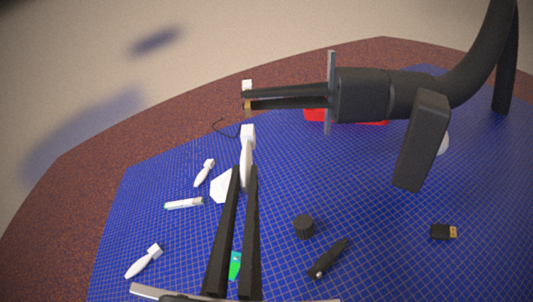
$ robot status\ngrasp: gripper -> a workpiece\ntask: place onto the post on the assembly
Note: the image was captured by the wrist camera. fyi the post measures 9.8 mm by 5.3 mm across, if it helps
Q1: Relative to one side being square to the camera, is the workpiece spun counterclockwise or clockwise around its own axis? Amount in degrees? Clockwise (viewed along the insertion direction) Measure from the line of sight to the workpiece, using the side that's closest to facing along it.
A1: 12 degrees counterclockwise
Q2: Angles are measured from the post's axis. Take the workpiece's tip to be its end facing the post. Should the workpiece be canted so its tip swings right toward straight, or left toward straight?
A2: Left
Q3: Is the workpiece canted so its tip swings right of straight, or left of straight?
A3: Right
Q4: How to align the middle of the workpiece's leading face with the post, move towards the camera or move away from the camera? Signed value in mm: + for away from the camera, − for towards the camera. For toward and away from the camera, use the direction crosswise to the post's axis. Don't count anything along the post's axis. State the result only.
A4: -6
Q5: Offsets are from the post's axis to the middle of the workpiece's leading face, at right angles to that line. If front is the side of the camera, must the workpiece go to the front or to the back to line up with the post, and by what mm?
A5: To the front, 6 mm.
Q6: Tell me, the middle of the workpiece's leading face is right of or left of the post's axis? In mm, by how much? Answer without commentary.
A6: 0 mm
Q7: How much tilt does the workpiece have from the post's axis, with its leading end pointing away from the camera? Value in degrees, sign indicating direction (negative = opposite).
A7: -2
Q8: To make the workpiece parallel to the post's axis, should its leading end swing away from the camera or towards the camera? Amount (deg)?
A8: 2 degrees away
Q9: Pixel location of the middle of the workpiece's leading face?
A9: x=248, y=131
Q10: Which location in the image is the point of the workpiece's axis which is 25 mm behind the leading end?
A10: x=247, y=149
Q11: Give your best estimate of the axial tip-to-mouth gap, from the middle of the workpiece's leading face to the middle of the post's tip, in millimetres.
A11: 25
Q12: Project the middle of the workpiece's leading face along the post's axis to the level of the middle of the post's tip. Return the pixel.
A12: x=248, y=118
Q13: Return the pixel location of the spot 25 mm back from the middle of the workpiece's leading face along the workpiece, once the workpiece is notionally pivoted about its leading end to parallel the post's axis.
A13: x=249, y=148
